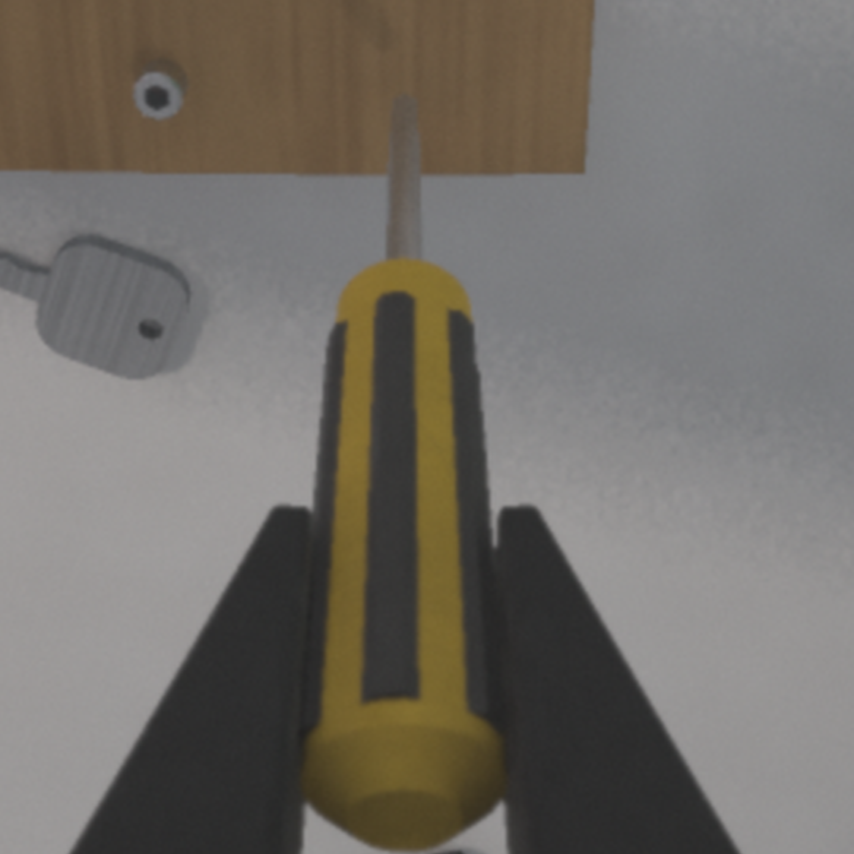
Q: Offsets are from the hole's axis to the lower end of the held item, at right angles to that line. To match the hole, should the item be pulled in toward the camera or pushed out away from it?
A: Pushed out
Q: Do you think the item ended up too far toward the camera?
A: Yes
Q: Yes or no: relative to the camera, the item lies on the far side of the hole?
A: No
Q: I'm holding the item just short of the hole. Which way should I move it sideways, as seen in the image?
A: Left.
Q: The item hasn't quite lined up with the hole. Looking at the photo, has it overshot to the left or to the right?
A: It has overshot to the right.
